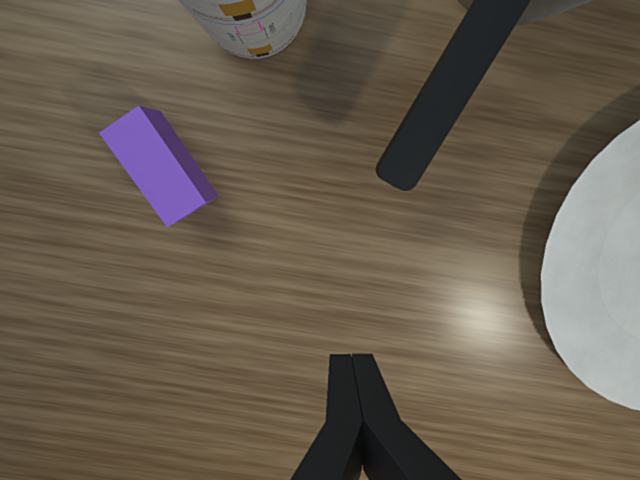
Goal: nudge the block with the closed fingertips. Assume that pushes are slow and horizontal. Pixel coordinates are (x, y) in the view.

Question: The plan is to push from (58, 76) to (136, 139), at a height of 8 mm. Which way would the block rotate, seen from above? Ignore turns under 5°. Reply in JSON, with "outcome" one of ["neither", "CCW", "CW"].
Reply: {"outcome": "neither"}
